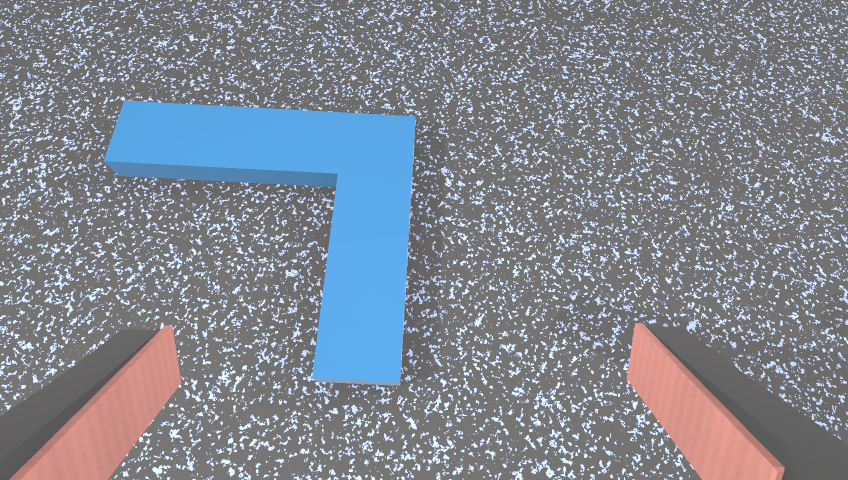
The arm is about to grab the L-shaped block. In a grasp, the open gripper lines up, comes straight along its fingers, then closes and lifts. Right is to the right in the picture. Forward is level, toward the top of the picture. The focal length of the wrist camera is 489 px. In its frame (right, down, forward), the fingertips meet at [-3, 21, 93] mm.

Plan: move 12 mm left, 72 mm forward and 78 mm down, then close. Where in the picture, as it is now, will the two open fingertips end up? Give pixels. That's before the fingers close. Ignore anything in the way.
[267, 200] and [486, 201]

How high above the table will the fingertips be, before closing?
9 mm

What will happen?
It's held firmly, and lifts cleanly.

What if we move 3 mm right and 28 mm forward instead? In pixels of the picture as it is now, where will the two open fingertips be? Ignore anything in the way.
[220, 219] and [624, 219]
